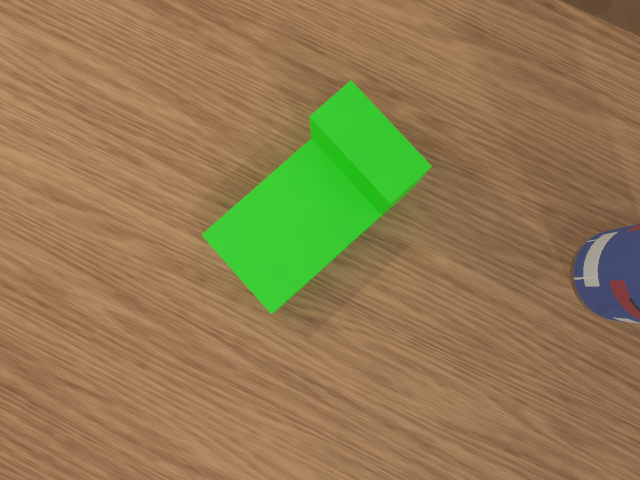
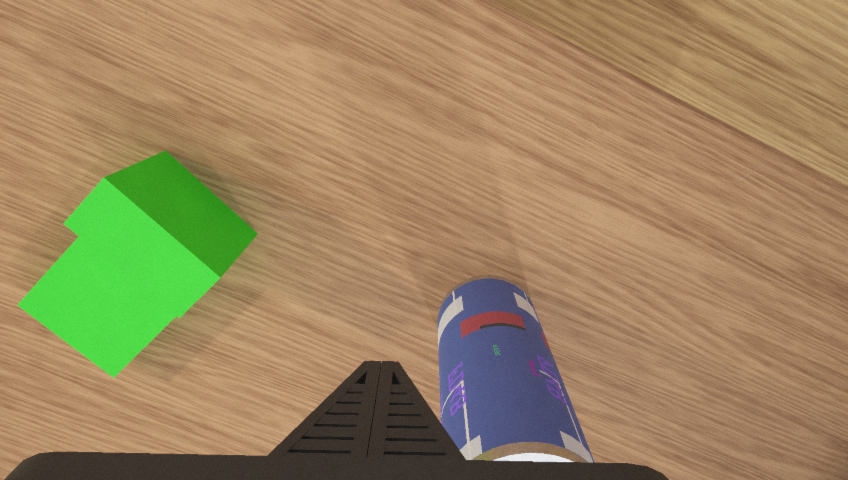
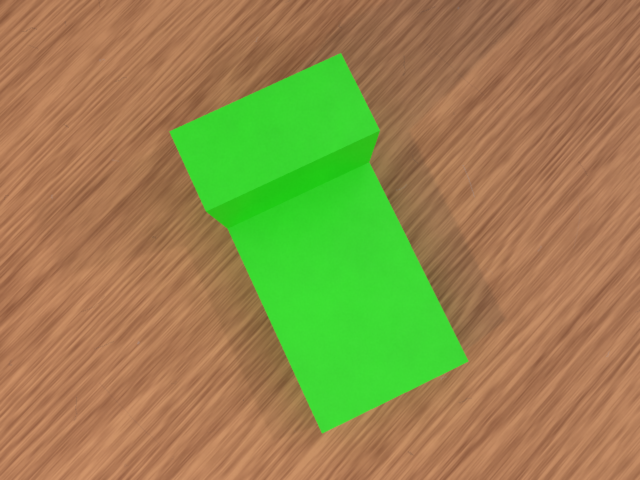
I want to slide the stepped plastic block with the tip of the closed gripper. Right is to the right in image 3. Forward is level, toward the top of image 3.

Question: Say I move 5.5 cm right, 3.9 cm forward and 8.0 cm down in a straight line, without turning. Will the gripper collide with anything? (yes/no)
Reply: yes
